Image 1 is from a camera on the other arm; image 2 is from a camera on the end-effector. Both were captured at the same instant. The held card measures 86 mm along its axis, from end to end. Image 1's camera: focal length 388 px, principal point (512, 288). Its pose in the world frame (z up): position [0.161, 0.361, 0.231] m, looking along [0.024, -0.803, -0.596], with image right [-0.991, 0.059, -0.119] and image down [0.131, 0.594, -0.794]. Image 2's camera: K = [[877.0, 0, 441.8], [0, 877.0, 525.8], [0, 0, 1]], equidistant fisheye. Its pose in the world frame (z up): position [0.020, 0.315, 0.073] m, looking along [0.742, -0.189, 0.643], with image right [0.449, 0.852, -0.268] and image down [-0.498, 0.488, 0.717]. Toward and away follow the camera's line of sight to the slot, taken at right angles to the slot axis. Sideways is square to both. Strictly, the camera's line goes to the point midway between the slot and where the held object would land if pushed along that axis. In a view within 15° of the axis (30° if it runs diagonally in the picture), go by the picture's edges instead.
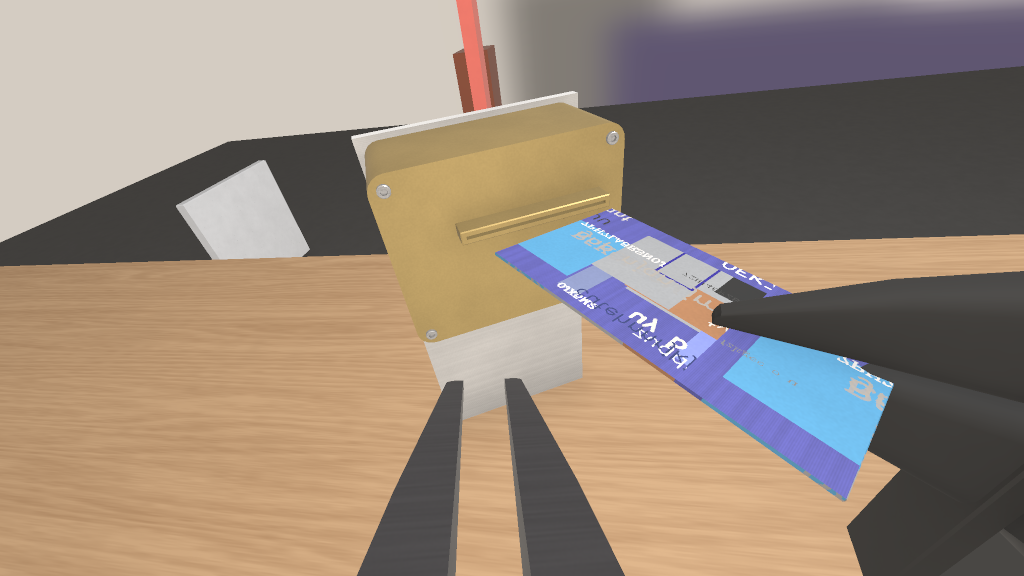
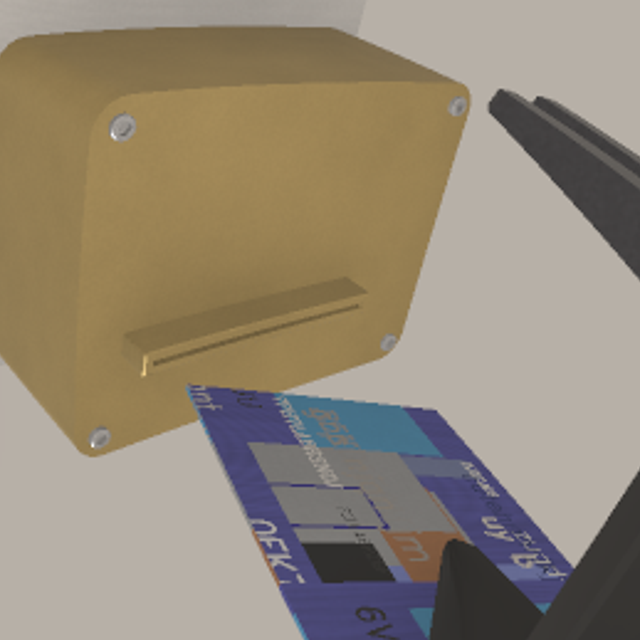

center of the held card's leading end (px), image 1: (560, 228)
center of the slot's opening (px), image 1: (538, 219)
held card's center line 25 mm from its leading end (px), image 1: (624, 264)
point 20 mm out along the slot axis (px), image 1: (561, 244)
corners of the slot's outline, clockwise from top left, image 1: (469, 236), (602, 200), (602, 203), (470, 239)
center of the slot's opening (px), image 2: (266, 330)
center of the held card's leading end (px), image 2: (318, 398)
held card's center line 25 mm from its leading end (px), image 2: (367, 468)
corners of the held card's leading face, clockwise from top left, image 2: (193, 384), (430, 408), (428, 412), (192, 388)
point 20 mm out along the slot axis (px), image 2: (330, 381)
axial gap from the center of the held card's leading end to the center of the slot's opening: 18.6 mm
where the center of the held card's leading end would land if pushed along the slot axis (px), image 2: (261, 351)
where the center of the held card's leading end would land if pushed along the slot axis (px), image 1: (538, 206)

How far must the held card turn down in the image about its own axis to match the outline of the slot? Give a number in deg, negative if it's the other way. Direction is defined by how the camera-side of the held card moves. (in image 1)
10

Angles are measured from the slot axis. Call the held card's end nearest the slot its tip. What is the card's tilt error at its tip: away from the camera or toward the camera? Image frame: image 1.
The tip is off by 19° toward the camera.

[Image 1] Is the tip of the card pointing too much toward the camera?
Yes

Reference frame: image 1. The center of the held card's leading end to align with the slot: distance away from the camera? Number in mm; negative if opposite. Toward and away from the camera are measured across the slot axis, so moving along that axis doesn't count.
3.7

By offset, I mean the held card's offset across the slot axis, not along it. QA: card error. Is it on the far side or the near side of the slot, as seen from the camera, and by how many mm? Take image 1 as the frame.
Near side, 3.7 mm

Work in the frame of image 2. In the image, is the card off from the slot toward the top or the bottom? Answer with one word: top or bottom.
bottom

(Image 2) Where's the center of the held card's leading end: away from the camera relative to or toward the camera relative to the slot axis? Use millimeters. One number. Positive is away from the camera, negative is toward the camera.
2.8
